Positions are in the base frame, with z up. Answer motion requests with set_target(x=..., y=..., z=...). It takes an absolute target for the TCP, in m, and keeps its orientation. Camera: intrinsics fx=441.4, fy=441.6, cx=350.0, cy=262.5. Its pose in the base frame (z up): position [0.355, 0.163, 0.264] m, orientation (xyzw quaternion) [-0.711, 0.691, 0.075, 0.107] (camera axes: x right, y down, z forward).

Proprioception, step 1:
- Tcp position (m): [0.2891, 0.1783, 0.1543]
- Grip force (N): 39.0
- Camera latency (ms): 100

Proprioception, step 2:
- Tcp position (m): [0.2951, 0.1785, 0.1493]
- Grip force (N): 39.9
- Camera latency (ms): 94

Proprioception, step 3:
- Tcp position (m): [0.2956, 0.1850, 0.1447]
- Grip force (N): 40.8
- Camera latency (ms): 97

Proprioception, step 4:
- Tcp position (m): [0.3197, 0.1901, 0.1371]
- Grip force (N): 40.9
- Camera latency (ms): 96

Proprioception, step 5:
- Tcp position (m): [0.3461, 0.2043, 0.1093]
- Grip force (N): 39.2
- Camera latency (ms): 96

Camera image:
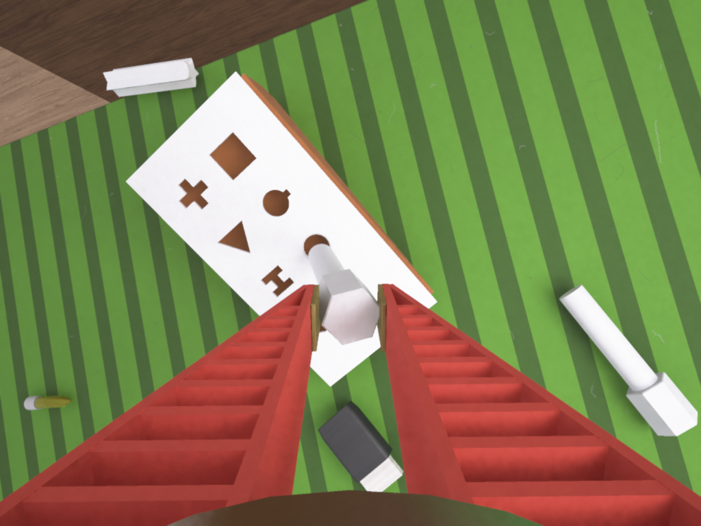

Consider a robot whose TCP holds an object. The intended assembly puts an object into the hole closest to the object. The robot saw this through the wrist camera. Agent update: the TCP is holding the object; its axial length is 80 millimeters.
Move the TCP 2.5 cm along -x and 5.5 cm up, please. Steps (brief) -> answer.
Now at [0.3461, 0.2043, 0.1093]
Move by [-0.0250, 0.0000, 0.0550]
x: 0.3461 - 0.0250 = 0.3211
y: 0.2043 + 0.0000 = 0.2043
z: 0.1093 + 0.0550 = 0.1643
Final answer: set_target(x=0.3211, y=0.2043, z=0.1643)

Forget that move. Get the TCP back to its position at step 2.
set_target(x=0.2951, y=0.1785, z=0.1493)

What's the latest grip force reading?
39.2 N
